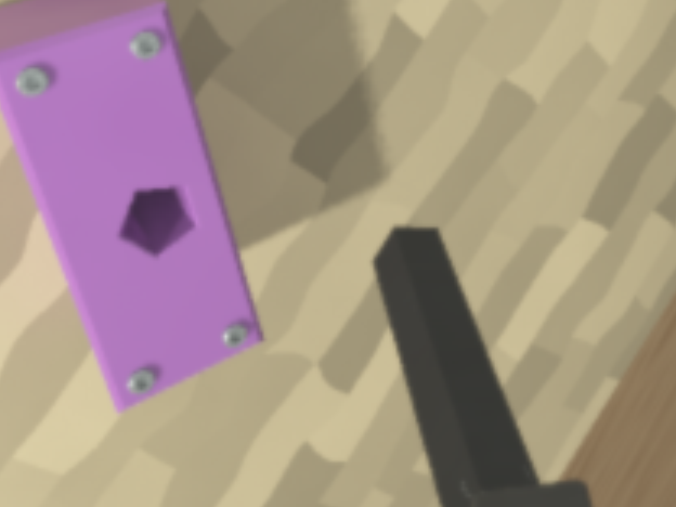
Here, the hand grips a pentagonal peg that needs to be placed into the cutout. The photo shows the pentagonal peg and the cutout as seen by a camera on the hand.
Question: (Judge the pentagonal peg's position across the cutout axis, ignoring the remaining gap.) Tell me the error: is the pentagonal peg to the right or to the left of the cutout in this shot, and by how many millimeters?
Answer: To the right, 28.4 millimeters
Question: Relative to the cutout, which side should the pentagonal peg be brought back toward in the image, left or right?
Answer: Left
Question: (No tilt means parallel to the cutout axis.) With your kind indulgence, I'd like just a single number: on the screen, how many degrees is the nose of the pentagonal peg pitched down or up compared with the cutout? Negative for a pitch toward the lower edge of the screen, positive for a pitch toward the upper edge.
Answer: +13°
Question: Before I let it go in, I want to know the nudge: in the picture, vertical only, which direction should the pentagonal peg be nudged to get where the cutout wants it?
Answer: Down
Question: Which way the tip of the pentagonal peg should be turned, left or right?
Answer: It should be turned to the left.
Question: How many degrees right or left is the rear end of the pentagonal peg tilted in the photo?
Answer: 17° left.
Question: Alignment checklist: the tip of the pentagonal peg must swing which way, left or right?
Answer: left
